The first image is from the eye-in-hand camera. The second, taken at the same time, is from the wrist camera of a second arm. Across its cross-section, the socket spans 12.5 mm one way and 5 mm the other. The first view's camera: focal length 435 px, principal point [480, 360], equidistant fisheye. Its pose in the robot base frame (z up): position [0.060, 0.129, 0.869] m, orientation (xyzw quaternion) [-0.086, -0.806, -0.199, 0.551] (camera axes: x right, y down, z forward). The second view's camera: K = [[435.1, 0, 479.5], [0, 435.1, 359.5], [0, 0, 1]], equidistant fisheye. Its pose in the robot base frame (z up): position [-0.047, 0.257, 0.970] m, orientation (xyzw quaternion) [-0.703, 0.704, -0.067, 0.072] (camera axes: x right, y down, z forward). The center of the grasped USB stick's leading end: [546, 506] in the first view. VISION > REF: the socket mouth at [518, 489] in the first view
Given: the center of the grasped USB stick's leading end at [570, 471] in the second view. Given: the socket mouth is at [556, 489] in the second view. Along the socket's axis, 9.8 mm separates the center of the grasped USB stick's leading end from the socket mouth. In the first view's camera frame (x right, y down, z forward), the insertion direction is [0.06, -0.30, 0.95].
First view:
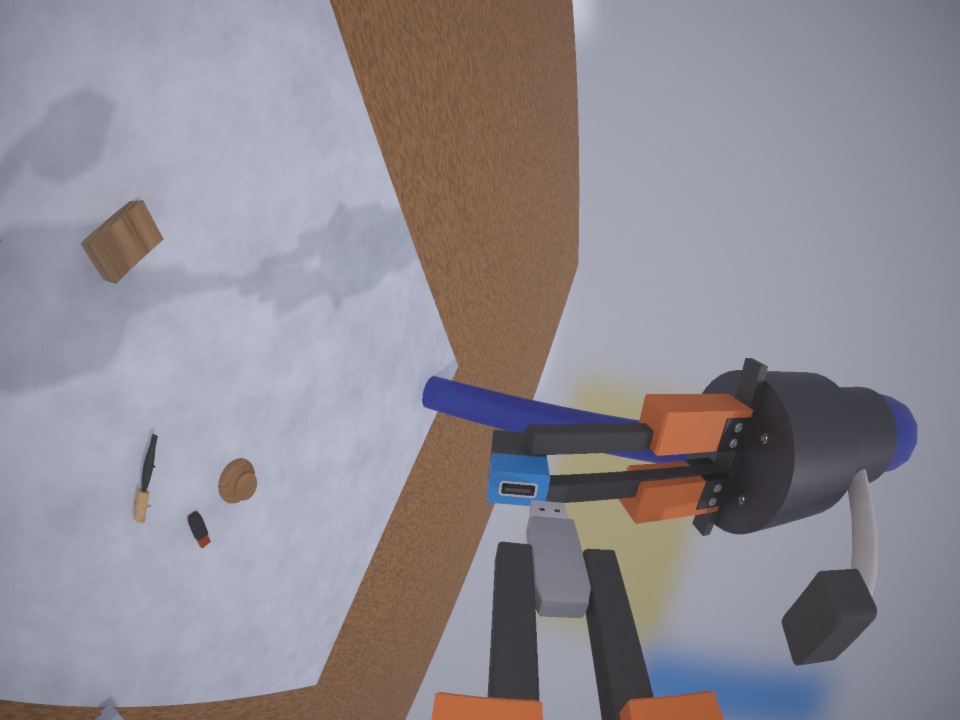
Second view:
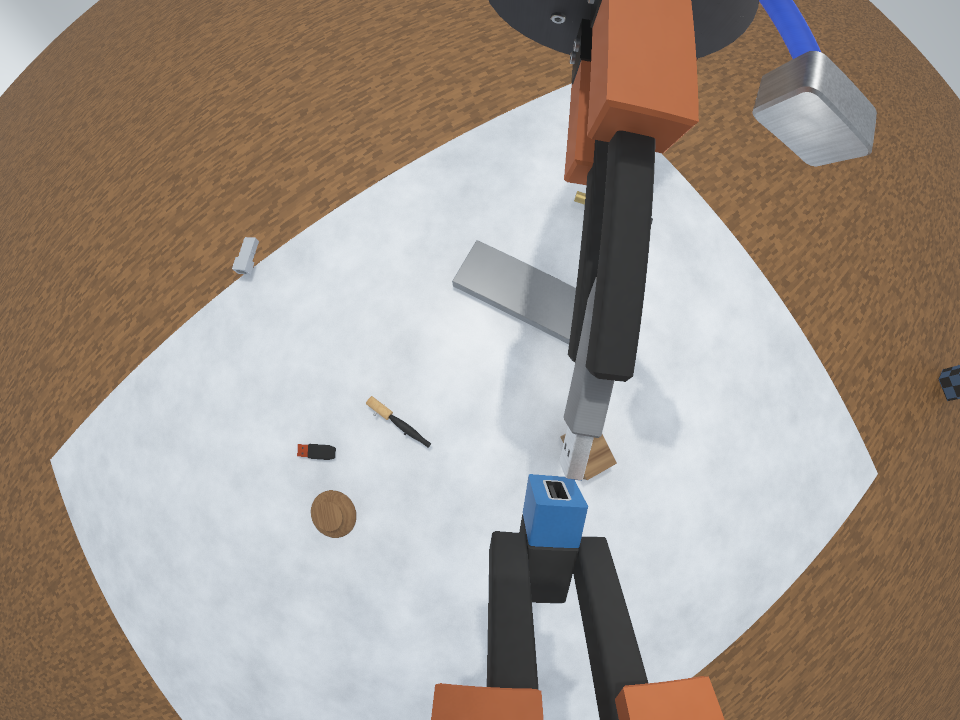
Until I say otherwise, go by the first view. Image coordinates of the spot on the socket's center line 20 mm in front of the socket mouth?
[519, 523]
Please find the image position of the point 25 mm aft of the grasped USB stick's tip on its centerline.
[554, 550]
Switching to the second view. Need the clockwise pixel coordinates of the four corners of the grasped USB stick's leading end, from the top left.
[558, 462], [574, 464], [582, 481], [565, 478]
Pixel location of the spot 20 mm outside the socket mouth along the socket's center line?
[567, 424]
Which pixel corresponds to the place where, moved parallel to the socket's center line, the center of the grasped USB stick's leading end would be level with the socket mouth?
[563, 504]
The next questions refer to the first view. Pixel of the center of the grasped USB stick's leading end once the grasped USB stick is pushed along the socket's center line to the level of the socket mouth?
[544, 490]
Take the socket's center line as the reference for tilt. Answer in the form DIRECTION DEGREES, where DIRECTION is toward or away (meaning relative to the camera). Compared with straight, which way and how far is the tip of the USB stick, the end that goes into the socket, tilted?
away 4
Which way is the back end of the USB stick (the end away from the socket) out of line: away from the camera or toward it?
Toward it
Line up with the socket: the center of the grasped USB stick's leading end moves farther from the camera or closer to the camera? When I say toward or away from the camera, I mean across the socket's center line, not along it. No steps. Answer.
Closer
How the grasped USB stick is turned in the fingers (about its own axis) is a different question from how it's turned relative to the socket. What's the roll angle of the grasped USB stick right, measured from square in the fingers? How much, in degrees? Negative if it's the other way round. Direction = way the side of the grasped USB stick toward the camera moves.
0
